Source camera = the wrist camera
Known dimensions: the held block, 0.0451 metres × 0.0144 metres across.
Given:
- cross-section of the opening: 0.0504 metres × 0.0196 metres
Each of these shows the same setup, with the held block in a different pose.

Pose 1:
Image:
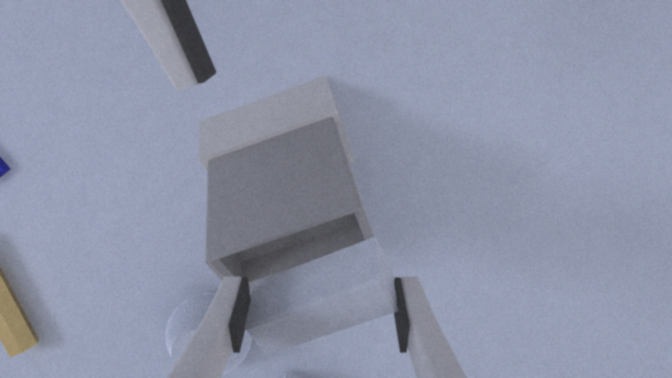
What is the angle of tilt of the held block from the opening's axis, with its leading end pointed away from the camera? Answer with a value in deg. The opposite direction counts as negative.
17
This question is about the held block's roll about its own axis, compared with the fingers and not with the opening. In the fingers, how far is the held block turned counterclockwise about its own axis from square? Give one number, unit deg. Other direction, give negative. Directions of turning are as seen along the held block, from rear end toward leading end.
26
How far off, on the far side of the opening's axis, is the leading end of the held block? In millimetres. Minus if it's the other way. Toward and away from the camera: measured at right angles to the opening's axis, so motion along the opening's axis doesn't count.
-1.5
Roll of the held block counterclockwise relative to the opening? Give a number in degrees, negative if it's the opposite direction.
8
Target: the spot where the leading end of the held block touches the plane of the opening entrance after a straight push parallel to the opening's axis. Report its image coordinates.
(317, 248)

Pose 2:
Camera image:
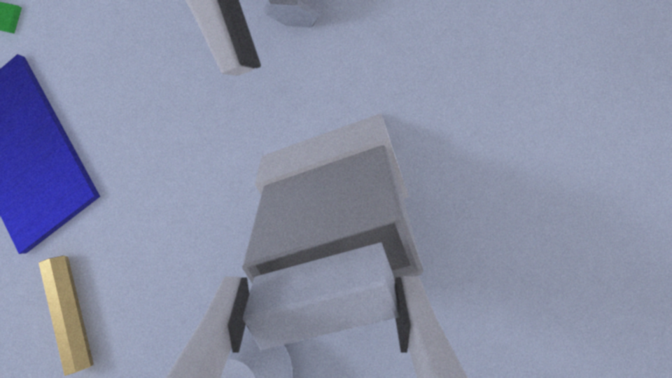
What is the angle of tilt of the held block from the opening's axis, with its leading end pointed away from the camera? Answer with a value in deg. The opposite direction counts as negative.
5
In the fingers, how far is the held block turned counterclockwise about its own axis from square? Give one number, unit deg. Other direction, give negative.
19
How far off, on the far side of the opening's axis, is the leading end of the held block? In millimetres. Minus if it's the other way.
1.1
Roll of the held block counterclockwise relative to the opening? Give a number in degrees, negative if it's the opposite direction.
-1
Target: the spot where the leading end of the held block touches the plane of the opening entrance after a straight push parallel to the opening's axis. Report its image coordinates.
(323, 271)

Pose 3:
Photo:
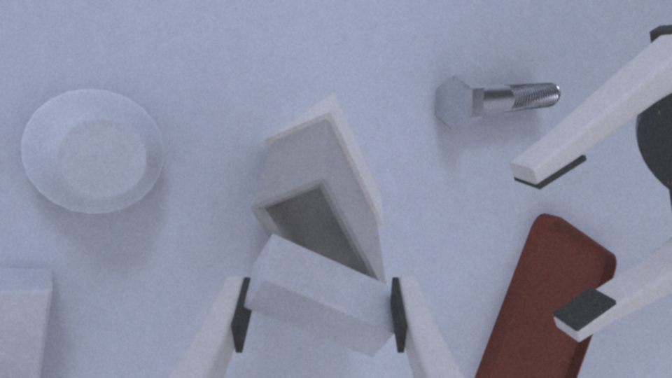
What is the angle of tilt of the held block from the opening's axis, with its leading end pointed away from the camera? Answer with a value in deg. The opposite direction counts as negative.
0
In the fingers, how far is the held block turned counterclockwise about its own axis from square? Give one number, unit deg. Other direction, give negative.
-30
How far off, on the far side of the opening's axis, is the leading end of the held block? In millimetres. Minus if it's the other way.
3.6
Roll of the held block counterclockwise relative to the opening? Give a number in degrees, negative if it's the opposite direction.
36
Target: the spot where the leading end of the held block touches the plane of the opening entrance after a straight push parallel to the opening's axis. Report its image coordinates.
(323, 265)

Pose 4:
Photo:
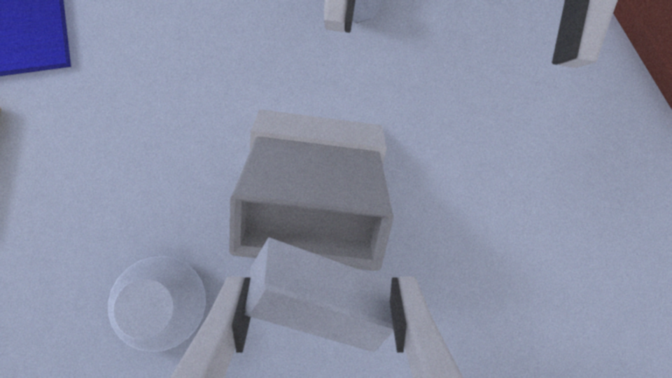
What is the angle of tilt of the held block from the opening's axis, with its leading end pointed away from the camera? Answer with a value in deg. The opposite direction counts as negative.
-4
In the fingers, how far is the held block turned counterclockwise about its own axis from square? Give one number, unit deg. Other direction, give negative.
-29
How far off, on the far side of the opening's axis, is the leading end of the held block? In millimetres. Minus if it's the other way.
4.8
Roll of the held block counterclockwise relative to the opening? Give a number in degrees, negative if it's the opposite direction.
-21
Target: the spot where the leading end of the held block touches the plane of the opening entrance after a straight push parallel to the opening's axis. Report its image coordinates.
(322, 246)

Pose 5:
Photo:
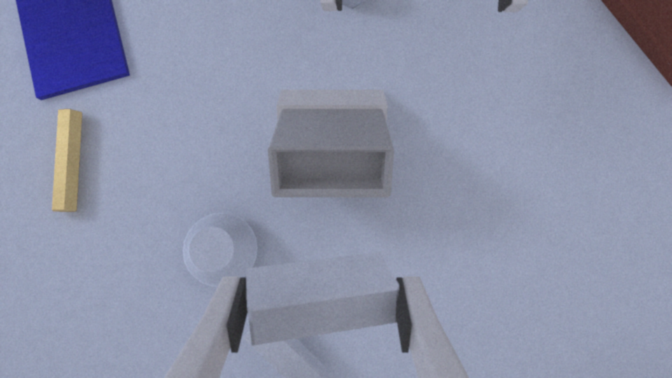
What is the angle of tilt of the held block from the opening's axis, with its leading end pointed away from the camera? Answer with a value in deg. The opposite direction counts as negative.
7
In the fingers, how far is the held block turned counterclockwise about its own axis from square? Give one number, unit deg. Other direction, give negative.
1
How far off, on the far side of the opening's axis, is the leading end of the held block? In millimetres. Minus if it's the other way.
6.0
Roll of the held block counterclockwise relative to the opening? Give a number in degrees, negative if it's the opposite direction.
0
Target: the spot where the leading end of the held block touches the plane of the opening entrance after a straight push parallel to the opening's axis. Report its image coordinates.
(321, 183)

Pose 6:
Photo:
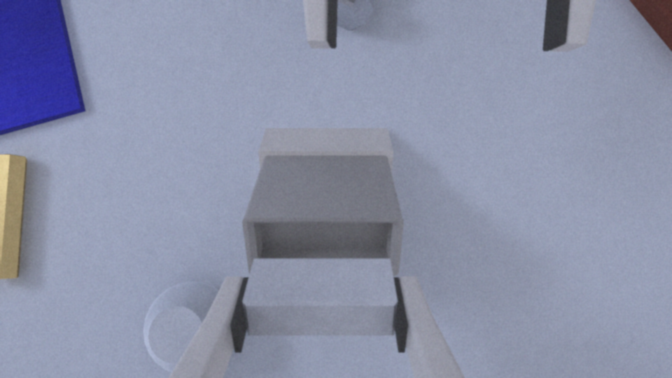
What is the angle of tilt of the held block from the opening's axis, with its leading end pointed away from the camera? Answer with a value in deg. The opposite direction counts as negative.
0
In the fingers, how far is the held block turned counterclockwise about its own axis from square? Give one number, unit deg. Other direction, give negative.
0
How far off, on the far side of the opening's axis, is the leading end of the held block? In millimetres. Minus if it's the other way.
0.0
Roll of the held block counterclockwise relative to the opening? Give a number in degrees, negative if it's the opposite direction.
0
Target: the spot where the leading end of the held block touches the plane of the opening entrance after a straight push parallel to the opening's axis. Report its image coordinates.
(323, 248)

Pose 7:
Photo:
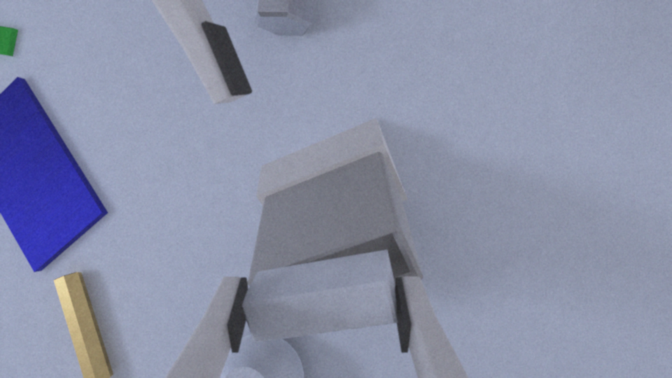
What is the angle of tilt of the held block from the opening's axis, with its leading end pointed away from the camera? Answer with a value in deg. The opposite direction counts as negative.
15
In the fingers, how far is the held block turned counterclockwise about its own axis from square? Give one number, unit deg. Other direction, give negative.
14
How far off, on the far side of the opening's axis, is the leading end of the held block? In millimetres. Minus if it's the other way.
-4.4
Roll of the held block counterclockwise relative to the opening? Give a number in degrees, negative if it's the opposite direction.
-10
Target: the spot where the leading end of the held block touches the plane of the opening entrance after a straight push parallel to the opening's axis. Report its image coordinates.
(326, 271)

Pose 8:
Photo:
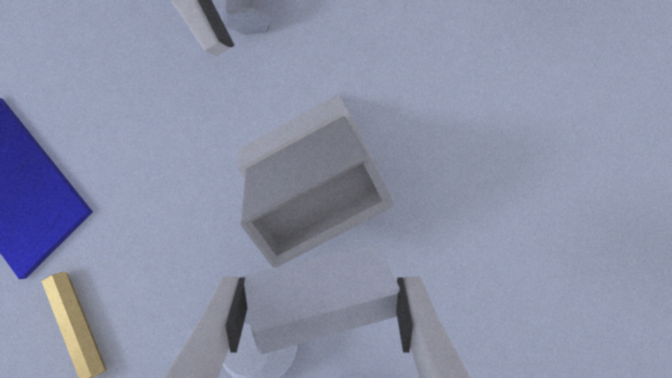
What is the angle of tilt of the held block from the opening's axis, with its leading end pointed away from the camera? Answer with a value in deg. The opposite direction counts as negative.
-14
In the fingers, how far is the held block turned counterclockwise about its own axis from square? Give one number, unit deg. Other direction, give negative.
3
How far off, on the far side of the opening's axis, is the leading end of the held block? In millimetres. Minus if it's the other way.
3.1
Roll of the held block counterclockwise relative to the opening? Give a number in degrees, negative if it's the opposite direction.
-22
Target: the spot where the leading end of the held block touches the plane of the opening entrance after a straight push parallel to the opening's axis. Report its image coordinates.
(305, 223)
